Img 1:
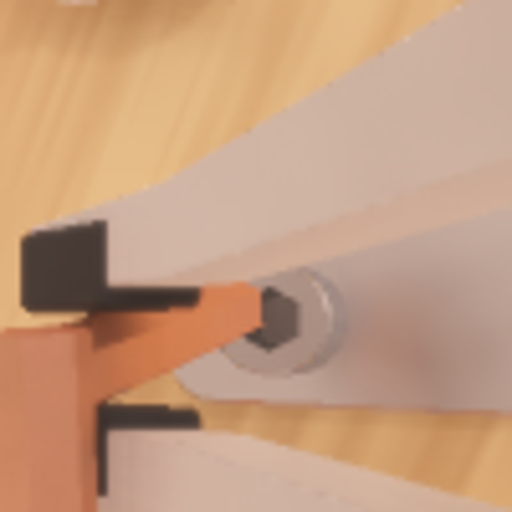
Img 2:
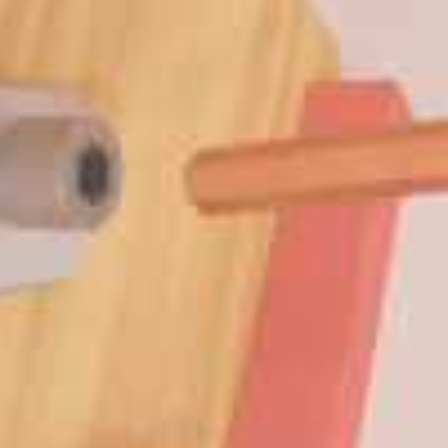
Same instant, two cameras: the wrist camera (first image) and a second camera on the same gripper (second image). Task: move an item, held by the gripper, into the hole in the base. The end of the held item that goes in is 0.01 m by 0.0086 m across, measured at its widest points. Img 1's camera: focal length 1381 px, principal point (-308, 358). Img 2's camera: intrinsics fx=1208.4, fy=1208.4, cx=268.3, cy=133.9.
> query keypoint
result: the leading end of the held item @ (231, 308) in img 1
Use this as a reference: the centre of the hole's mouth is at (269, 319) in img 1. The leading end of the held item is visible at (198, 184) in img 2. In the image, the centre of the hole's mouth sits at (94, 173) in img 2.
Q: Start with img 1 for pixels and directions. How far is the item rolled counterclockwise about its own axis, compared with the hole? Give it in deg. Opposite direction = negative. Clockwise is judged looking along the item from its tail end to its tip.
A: 2

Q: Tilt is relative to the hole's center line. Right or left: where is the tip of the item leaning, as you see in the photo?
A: left

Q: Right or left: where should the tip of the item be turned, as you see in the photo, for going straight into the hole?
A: right

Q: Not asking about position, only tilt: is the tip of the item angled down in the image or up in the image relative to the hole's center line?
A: up

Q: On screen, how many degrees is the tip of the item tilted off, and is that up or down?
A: 7°, up

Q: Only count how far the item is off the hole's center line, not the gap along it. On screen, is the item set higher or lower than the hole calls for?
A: higher

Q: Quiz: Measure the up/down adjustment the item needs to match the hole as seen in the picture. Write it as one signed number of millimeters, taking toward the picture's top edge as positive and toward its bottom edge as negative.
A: -1.3 mm
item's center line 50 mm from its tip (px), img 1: (133, 345)
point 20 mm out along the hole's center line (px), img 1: (232, 316)
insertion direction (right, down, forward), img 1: [0.60, 0.00, 0.80]
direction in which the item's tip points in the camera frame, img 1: [0.55, -0.12, 0.83]
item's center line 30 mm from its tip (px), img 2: (385, 162)
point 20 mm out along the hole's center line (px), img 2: (210, 175)
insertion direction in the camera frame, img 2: [-0.91, 0.00, 0.41]
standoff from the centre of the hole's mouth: 17.6 mm
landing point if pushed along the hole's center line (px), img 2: (97, 182)
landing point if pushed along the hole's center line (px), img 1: (263, 311)

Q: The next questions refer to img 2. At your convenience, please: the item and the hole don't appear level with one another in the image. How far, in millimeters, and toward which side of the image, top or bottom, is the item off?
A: Toward the bottom, 1.2 mm

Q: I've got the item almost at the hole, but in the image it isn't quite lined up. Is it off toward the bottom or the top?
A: bottom
